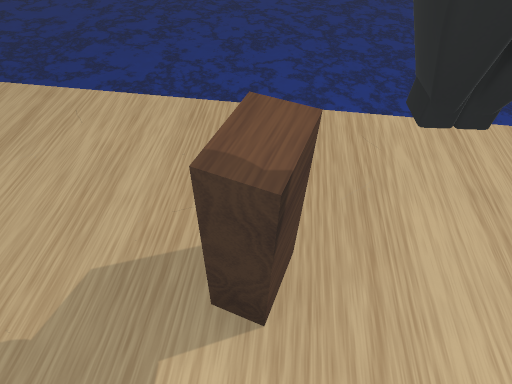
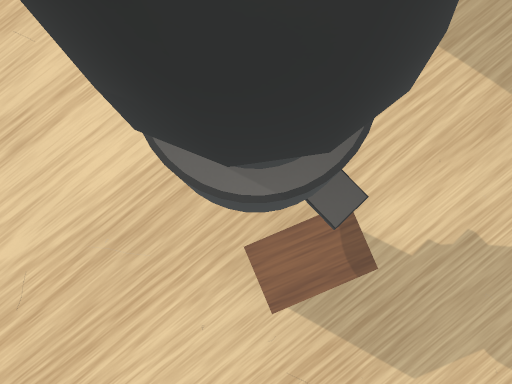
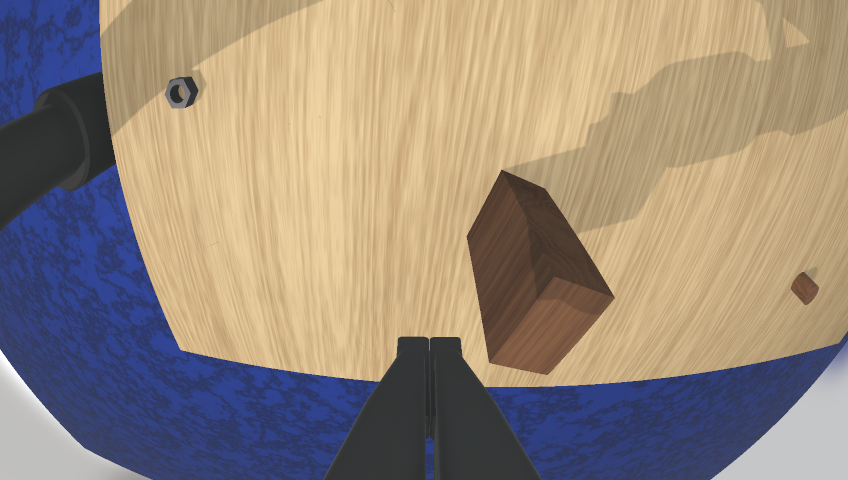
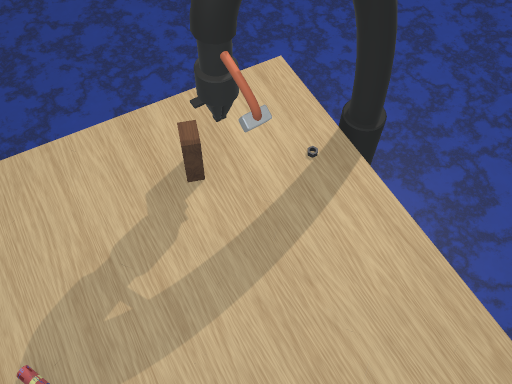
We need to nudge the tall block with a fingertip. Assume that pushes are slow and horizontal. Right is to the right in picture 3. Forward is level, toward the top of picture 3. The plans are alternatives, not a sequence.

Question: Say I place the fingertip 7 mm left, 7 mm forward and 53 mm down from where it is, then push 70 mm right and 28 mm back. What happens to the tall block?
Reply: It starts to tip over.

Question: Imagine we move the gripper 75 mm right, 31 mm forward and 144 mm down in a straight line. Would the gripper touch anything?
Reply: Yes

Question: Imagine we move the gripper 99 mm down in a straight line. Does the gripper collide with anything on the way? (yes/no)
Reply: yes

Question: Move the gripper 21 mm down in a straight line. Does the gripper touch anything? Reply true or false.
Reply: false
